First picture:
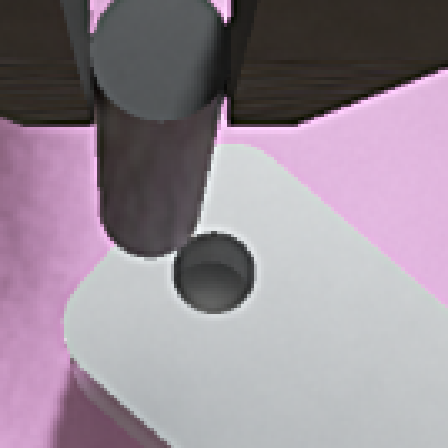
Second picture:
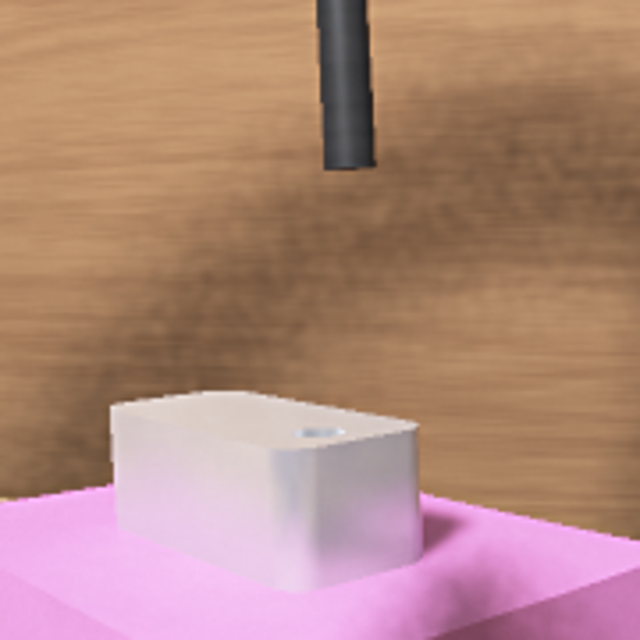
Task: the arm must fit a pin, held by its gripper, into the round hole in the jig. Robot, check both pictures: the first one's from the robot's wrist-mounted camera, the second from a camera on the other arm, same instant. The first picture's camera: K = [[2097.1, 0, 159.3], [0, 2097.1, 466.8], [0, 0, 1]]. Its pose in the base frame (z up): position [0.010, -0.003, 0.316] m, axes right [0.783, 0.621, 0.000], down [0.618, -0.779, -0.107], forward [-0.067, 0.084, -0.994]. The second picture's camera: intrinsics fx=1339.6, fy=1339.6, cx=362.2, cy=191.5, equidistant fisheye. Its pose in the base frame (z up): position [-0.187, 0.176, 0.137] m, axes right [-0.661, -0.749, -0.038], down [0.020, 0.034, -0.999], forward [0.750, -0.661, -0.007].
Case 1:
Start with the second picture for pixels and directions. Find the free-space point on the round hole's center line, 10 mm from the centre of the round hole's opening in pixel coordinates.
[315, 374]
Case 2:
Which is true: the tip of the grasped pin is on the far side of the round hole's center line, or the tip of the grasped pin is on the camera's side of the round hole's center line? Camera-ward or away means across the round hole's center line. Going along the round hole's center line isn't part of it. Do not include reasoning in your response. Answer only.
far side
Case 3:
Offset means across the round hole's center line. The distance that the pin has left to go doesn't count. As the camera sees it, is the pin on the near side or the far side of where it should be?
the far side
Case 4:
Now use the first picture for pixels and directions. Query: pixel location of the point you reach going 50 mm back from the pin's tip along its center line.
[161, 56]
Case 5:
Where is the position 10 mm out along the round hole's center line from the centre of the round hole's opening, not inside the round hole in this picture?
[216, 253]
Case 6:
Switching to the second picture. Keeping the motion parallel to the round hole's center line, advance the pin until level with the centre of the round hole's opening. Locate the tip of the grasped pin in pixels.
[360, 428]
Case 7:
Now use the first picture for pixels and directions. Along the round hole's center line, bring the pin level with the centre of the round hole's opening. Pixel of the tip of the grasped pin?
[151, 303]
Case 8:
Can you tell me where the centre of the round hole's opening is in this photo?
[214, 272]
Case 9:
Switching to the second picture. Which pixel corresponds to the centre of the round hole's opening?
[318, 432]
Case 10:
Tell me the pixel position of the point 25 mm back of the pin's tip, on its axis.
[342, 22]
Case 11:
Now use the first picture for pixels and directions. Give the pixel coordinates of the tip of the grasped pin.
[149, 208]
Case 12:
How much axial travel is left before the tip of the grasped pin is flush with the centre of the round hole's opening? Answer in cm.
4.4 cm
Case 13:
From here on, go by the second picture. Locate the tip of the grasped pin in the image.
[350, 168]
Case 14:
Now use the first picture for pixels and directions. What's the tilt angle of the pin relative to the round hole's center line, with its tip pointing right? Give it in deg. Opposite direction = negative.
-1.1
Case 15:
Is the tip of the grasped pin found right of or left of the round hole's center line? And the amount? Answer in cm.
left, 0.7 cm
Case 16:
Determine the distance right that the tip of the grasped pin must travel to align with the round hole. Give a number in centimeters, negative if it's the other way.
+0.7
